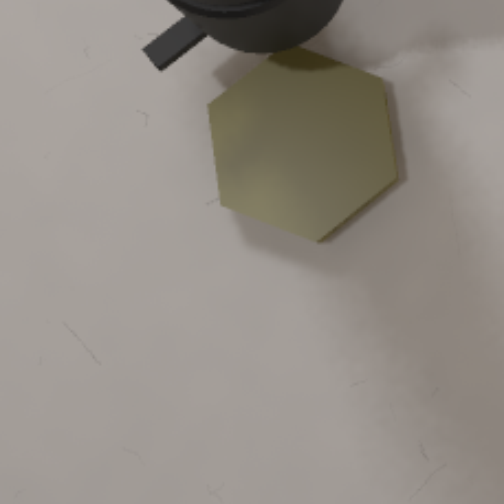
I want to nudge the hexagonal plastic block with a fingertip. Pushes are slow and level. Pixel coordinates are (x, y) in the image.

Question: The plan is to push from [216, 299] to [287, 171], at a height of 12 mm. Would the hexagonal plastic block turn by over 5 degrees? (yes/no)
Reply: no
